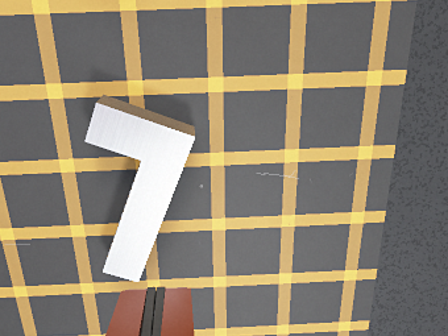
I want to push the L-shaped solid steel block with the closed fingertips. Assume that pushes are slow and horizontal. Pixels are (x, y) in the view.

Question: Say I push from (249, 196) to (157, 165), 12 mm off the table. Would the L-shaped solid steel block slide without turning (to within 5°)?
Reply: No.
